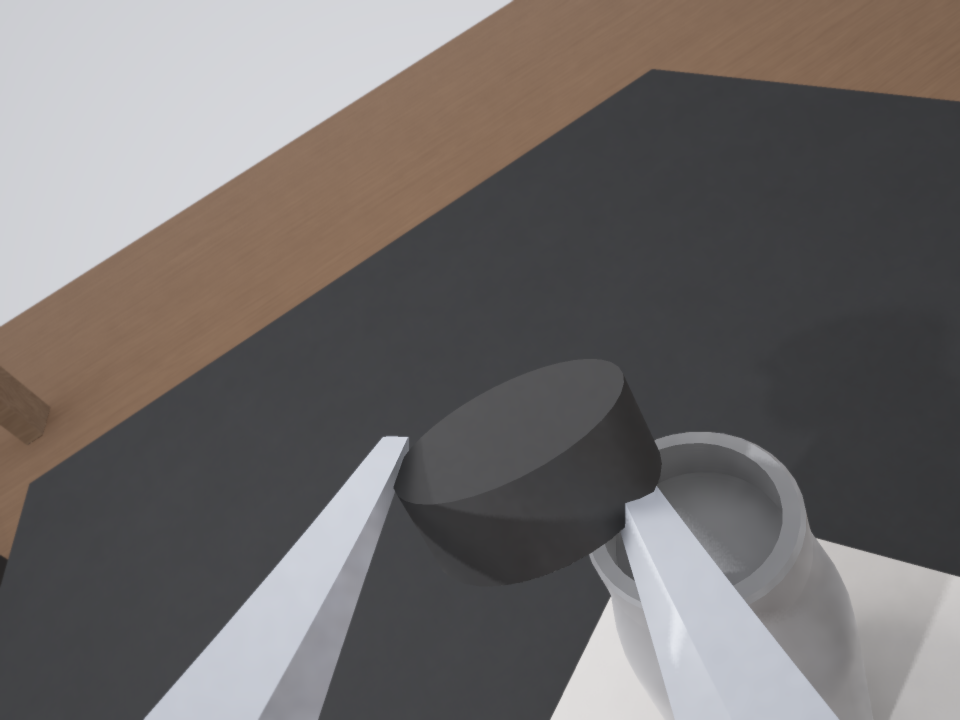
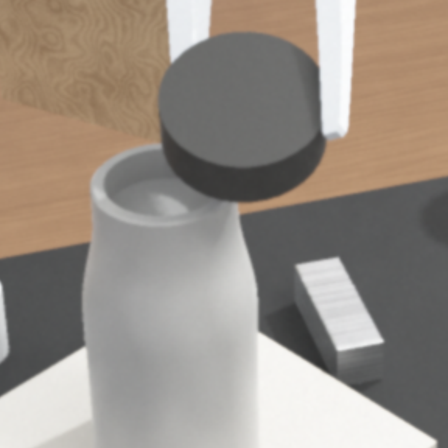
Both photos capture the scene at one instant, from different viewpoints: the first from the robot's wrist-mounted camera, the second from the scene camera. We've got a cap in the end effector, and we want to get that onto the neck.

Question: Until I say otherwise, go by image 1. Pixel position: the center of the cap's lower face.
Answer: x=544, y=498
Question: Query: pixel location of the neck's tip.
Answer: x=686, y=512
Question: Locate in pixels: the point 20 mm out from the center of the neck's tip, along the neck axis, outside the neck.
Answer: x=664, y=460
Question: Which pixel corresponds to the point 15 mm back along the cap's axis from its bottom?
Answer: x=515, y=444
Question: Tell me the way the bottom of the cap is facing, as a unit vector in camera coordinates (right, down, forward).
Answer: [0.45, 0.86, 0.24]
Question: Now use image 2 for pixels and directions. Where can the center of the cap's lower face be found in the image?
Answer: x=243, y=134
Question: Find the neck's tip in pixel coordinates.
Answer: x=163, y=181
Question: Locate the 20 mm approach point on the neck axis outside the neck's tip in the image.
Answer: x=160, y=132
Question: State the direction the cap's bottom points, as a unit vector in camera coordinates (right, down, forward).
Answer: [0.05, 0.59, 0.81]
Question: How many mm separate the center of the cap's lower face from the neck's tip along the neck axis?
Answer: 20 mm
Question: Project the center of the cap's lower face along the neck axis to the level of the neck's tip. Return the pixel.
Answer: x=245, y=185
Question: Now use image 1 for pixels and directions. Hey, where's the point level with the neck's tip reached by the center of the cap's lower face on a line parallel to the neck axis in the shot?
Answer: x=574, y=546
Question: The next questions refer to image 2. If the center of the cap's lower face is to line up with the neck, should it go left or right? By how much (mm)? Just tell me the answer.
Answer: 28 mm left
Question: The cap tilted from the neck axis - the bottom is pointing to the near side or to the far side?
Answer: far side
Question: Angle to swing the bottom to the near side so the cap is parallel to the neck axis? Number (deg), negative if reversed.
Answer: 21
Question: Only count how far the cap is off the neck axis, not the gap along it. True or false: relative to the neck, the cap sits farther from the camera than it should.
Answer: False
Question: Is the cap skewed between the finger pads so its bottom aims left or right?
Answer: left
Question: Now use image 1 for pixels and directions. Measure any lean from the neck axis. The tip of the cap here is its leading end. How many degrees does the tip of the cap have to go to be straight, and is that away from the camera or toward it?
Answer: 21°, away from the camera
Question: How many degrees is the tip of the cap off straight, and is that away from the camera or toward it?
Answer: 21°, toward the camera
